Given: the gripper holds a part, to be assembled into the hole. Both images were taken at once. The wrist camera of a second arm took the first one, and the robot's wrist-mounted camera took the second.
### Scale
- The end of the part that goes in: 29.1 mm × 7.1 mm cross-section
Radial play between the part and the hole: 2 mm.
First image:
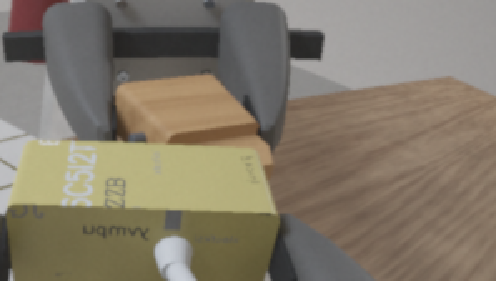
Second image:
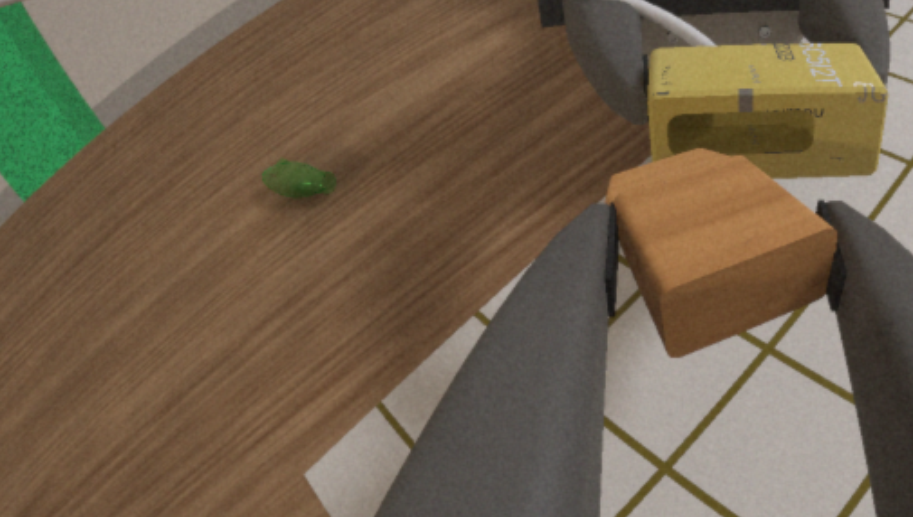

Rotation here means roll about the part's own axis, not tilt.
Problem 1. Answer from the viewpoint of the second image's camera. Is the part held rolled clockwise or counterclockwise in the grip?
counterclockwise
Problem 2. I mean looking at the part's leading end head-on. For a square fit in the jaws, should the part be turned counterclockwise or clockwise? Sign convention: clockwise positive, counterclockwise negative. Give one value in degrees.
-5
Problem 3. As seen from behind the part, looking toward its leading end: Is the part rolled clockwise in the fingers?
no
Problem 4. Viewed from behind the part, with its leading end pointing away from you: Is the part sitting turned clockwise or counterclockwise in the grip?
counterclockwise
